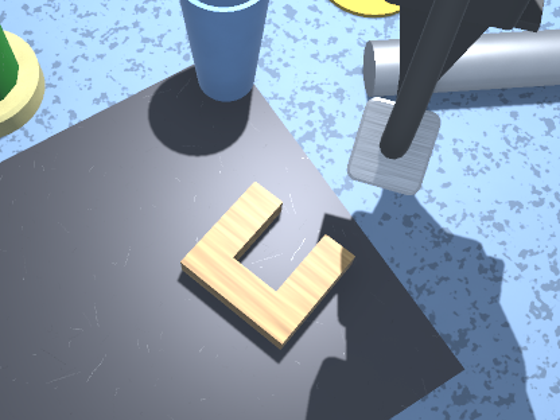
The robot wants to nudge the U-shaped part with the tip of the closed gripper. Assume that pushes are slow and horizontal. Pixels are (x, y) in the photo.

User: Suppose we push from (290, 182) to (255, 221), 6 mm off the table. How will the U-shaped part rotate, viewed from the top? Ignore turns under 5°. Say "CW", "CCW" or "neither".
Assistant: CCW
